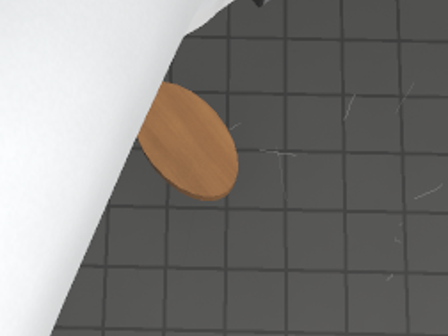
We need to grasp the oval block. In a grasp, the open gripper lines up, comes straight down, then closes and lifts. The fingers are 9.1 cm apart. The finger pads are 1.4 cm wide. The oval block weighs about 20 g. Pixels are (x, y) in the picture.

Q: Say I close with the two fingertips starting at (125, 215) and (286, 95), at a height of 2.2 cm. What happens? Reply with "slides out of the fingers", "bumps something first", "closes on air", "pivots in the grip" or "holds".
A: closes on air
